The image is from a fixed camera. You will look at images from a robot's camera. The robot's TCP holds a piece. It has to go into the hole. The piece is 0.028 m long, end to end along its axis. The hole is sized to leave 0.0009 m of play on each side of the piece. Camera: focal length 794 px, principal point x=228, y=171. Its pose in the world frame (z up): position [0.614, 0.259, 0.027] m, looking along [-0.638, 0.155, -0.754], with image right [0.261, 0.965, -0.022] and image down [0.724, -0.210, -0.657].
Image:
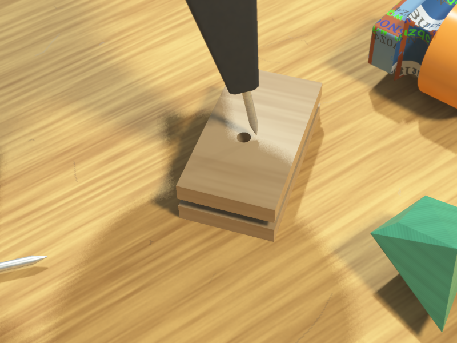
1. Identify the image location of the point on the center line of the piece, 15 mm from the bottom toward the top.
x=247, y=94

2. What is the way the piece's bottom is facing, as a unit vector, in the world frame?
[0.23, 0.13, -0.96]

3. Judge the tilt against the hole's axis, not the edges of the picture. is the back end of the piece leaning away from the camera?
yes

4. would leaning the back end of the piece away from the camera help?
no

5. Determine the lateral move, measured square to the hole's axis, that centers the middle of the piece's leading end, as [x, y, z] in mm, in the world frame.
[-1.4, -3.7, 0.0]

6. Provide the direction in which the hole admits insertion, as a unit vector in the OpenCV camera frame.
[0.02, 0.66, 0.75]

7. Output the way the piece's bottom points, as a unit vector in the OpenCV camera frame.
[0.21, 0.77, 0.60]

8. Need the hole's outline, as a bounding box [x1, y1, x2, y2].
[236, 132, 251, 142]

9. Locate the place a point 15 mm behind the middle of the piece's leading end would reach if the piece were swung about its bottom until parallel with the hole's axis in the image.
x=256, y=99

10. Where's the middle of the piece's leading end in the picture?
x=256, y=134

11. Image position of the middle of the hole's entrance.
x=243, y=137

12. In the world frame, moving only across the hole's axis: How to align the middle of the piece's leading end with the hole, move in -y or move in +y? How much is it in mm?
-y, 3.7 mm

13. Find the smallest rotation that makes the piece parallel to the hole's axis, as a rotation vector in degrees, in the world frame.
[-8, 13, 0]

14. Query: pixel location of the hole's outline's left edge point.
x=236, y=137

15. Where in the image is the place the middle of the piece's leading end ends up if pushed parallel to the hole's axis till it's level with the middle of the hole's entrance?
x=256, y=138

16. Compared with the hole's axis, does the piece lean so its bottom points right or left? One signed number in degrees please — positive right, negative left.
11
